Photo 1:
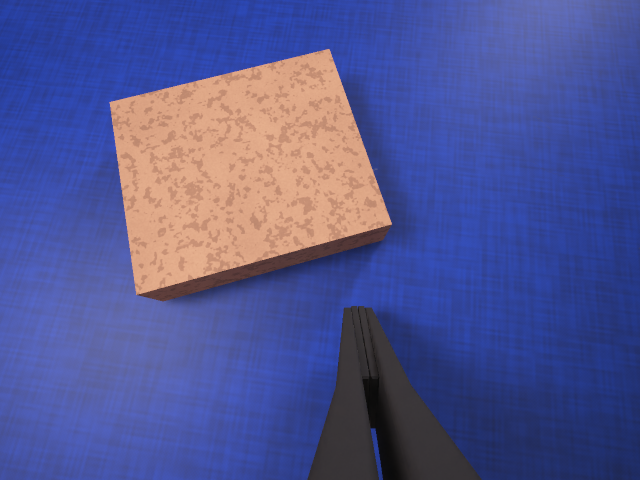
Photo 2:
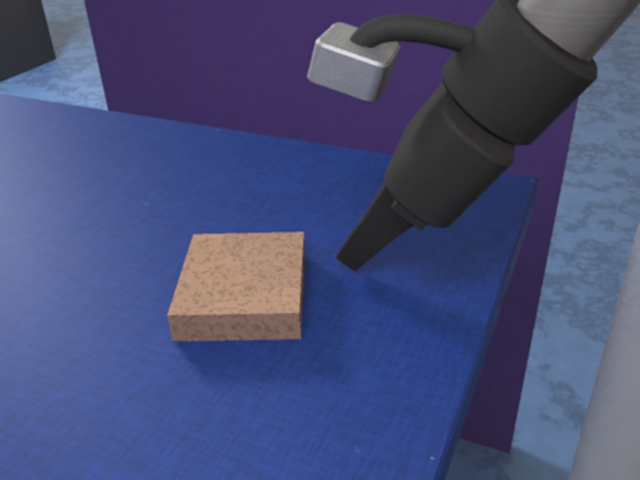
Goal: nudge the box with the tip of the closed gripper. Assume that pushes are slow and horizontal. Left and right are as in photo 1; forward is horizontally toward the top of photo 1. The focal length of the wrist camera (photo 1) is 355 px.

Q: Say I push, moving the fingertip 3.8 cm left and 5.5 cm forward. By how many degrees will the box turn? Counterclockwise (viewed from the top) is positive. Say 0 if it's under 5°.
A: 0
